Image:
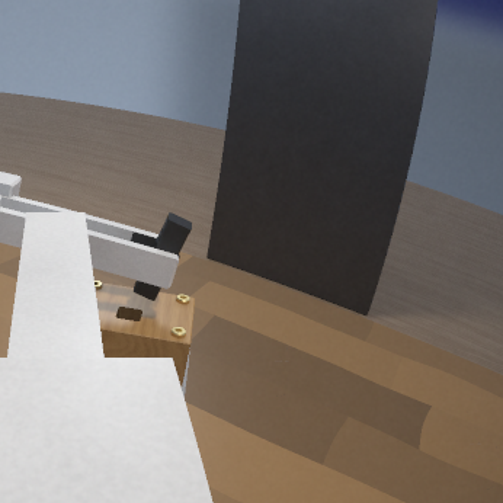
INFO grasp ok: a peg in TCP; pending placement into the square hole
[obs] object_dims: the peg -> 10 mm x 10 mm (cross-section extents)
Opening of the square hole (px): (129, 313)
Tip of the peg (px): (144, 291)
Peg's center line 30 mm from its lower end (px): (174, 231)
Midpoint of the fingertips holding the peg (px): (175, 264)
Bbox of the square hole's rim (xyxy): [115, 306, 143, 322]
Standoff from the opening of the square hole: 8.8 mm
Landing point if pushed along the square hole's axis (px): (142, 309)
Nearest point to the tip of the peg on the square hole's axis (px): (131, 295)

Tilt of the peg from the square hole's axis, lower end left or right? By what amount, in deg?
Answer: Left, 17.6°

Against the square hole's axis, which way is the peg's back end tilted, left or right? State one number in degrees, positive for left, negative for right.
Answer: -17.6

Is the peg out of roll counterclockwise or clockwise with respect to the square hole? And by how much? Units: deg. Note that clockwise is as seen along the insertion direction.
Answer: Unclear from this view: probably between 13.0° clockwise and 16.0° counterclockwise. A closer look or another angle would help.

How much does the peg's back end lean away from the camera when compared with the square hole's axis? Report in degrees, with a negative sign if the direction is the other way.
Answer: -0.4

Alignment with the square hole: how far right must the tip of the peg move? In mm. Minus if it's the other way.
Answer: -5.3

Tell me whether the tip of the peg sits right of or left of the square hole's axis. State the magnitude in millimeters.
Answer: Right, 5.3 mm

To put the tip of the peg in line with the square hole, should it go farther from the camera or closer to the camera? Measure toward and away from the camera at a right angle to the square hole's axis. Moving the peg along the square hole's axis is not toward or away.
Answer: Closer

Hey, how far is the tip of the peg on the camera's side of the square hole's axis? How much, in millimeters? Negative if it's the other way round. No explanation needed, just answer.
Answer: -5.1

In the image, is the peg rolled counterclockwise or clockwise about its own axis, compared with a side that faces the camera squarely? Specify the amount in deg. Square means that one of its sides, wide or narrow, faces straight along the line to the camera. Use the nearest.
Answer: Can't tell exactly from this view: somewhere between 2.0° counterclockwise and 31.0° counterclockwise. A closer look or another angle would help.
